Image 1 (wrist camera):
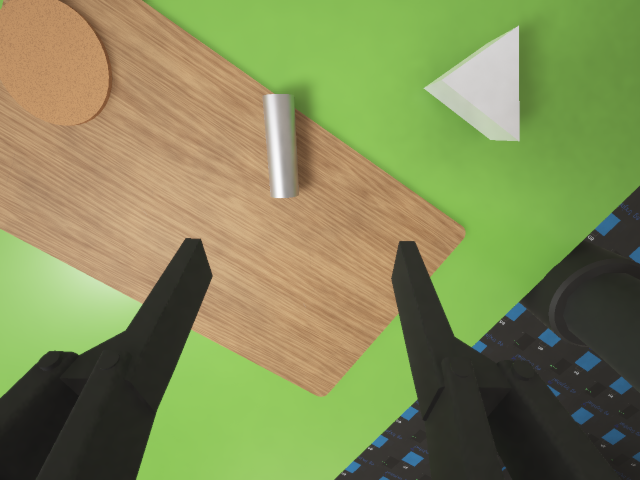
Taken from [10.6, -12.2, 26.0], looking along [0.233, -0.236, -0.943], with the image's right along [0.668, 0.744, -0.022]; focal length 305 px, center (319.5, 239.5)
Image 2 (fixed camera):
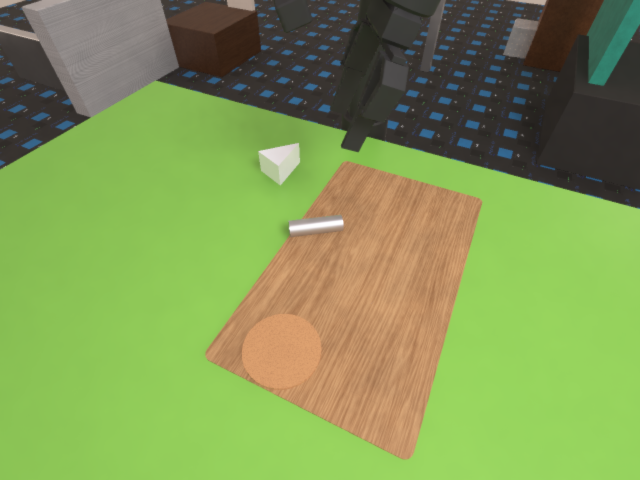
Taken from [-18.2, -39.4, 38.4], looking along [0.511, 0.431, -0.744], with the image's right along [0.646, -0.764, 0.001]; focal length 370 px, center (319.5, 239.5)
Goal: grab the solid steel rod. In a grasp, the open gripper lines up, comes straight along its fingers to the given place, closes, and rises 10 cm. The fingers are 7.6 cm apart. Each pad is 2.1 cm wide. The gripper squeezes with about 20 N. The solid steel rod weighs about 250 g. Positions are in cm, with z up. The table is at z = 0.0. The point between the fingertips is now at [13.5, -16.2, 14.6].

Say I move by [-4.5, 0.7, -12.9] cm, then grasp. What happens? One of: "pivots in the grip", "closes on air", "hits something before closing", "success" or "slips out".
success
